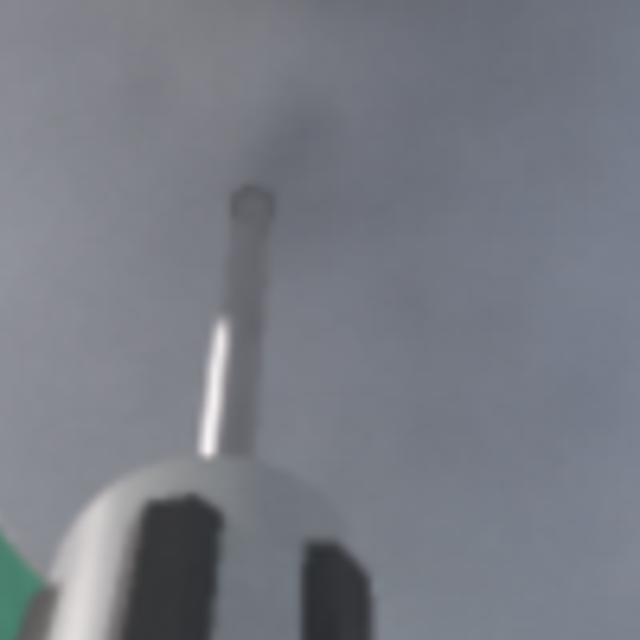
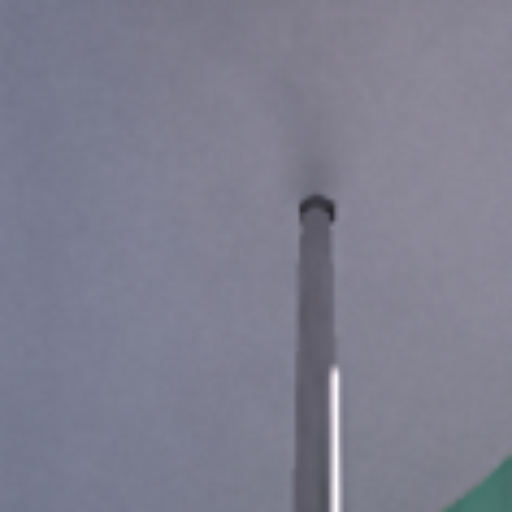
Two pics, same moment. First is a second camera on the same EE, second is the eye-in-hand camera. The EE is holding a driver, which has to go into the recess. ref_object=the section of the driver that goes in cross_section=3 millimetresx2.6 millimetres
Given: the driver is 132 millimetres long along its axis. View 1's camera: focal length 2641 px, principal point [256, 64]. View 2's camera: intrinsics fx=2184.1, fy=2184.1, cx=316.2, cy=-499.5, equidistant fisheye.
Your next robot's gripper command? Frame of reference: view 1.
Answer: It's lined up and straight, so push it straight in.
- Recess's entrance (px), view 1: [251, 207]
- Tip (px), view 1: [252, 208]
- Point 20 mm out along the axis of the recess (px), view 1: [244, 285]
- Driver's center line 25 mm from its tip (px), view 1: [242, 309]
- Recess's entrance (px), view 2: [316, 212]
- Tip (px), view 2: [315, 220]
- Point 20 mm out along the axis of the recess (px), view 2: [316, 307]
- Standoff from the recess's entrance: 1 mm
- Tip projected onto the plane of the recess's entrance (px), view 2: [315, 215]
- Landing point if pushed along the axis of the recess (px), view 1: [252, 203]
